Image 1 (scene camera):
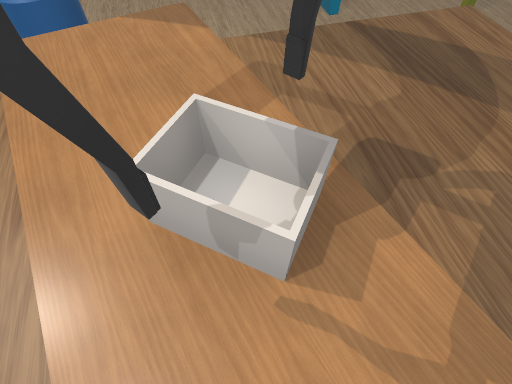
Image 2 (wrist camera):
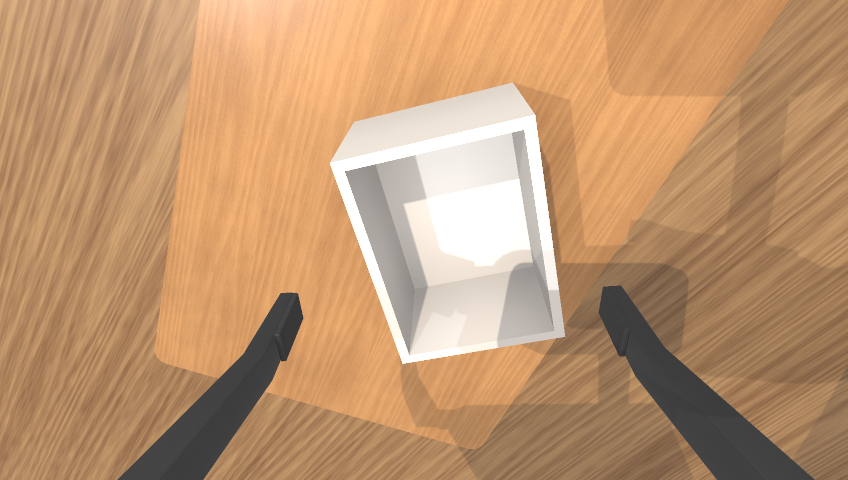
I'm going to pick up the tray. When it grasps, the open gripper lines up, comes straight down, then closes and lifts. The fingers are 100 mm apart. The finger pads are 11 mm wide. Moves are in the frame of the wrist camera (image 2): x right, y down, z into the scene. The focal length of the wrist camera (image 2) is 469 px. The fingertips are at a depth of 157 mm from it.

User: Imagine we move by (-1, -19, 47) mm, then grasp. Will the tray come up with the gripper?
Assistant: Yes

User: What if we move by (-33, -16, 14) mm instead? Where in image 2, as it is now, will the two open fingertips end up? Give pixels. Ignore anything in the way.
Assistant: (222, 256) and (493, 249)

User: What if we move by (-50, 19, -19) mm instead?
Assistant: (118, 379) and (452, 375)

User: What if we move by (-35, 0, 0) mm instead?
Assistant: (199, 305) and (495, 299)

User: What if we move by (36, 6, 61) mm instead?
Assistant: (411, 300) and (628, 296)
